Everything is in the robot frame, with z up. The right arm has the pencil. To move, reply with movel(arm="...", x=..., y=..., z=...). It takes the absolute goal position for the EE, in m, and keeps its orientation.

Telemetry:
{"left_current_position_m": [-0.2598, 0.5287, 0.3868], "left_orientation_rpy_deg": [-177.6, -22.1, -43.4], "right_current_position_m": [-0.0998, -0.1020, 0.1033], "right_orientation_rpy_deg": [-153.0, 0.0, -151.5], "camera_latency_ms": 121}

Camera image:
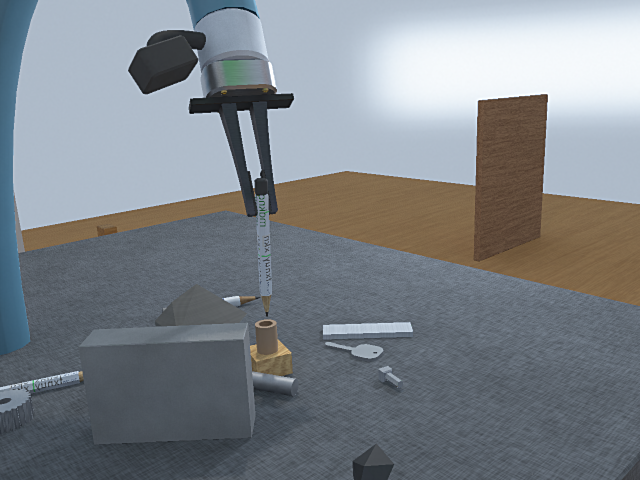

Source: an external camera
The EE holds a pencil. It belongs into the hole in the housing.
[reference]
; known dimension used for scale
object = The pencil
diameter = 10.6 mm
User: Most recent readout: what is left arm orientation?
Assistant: [-177.6, -22.1, -43.4]

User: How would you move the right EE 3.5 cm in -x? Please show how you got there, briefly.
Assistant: Now at [-0.0998, -0.1020, 0.1033]
Move by [-0.0350, 0.0000, 0.0000]
x: -0.0998 - 0.0350 = -0.1348
y: -0.1020 + 0.0000 = -0.1020
z: 0.1033 + 0.0000 = 0.1033
Answer: movel(arm="right", x=-0.1348, y=-0.1020, z=0.1033)
